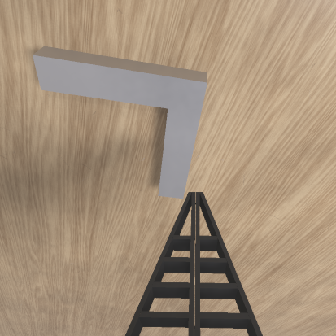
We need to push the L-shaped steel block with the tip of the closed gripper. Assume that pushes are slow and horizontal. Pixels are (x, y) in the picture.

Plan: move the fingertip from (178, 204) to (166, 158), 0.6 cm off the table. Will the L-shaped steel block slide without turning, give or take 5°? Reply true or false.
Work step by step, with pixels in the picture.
In the picture, it goes mostly up.
The center of mass is at (152, 118).
The push's line passes through the center of mass.
Pushing up, through the center of mass, slides it with almost no turn.
Answer: true
